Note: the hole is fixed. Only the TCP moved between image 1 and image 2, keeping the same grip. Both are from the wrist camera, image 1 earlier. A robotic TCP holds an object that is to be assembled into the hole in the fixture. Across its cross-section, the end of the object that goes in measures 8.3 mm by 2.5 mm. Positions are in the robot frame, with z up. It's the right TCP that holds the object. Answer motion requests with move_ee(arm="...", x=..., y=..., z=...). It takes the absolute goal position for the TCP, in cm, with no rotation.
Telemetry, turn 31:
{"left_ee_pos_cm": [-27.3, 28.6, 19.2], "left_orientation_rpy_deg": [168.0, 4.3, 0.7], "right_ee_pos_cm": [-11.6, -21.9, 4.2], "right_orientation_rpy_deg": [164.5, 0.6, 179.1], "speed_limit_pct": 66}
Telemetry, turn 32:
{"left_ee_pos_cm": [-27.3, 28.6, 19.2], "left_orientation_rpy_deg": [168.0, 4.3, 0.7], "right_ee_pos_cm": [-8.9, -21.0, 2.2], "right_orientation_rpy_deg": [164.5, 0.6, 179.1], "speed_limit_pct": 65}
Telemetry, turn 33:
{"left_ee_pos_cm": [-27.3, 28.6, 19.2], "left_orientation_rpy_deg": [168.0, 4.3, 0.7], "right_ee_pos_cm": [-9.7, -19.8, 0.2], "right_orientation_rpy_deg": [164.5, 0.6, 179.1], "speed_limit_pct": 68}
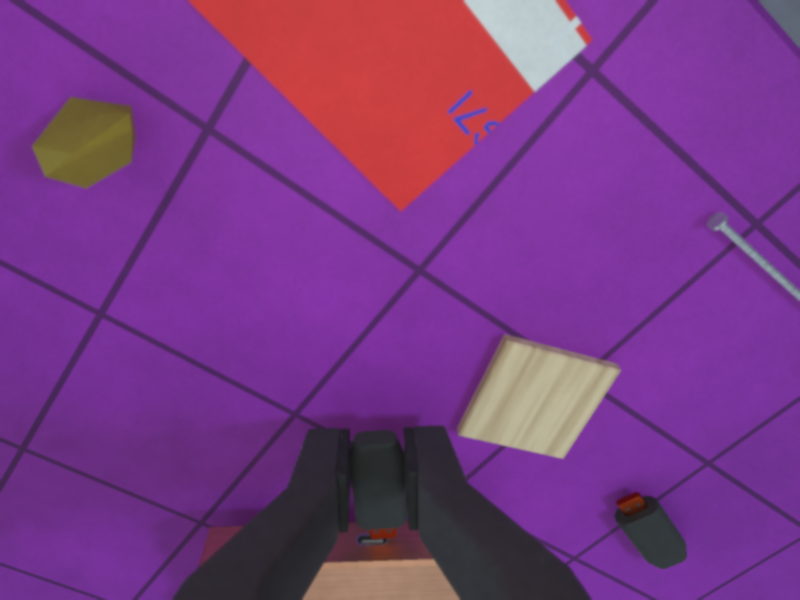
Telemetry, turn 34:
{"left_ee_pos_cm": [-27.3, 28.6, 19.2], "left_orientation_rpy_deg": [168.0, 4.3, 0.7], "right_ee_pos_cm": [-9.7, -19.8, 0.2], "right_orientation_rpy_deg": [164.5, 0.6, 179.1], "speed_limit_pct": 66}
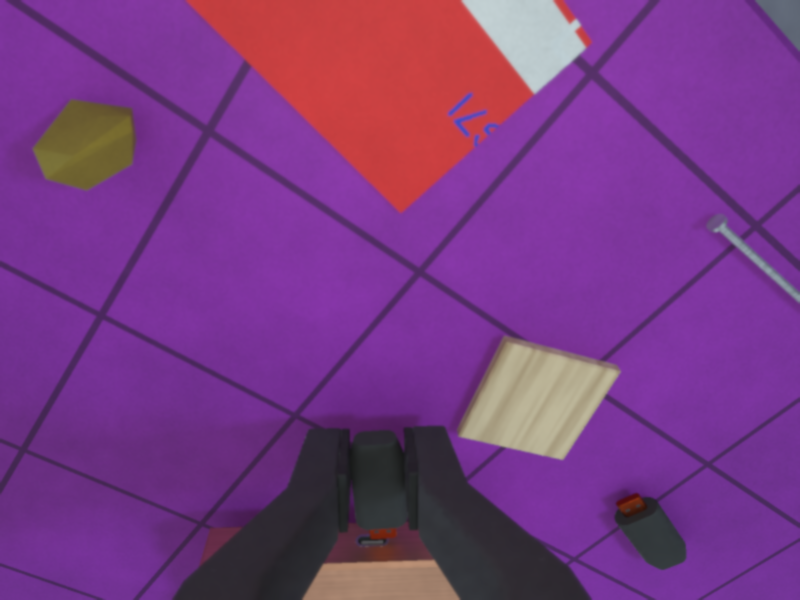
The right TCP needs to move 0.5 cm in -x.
move_ee(arm="right", x=-10.2, y=-19.8, z=0.2)
